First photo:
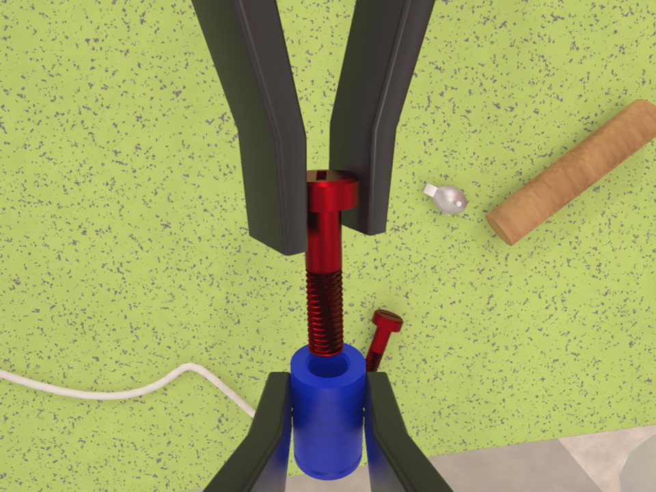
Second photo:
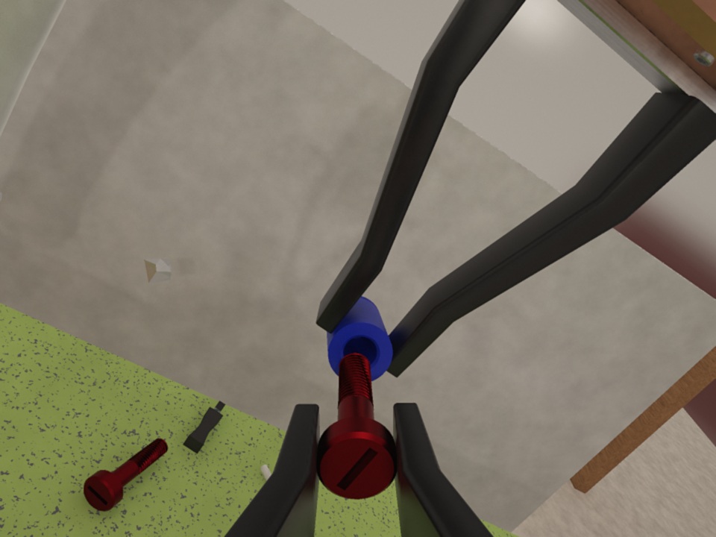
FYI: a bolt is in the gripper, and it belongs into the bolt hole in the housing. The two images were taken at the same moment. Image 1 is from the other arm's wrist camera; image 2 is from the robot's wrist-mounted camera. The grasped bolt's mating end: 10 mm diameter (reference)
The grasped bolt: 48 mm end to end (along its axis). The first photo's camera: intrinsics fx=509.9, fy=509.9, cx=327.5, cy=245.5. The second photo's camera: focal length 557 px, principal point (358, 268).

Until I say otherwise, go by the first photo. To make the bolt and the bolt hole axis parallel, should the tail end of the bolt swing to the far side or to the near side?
near side
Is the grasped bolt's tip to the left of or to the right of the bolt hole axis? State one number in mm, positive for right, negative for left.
-1
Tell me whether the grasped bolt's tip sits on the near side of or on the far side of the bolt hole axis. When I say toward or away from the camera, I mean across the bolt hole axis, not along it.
far side
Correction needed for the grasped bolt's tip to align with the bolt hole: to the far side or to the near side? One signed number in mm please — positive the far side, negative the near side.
-4
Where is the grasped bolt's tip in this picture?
(326, 348)
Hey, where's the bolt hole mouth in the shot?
(327, 362)
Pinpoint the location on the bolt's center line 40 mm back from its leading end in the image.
(322, 207)
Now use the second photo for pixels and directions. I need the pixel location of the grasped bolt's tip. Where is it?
(354, 366)
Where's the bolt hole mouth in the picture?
(360, 353)
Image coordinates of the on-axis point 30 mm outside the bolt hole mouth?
(369, 395)
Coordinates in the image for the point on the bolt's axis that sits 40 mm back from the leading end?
(356, 446)
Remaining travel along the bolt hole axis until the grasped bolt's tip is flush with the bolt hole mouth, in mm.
2 mm
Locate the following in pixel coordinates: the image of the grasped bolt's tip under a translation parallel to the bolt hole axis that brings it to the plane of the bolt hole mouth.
(354, 364)
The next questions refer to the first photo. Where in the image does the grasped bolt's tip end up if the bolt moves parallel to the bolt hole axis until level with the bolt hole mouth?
(326, 353)
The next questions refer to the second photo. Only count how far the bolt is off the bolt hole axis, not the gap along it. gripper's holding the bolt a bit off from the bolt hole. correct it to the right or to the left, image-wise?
to the right
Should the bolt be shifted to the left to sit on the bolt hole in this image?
No
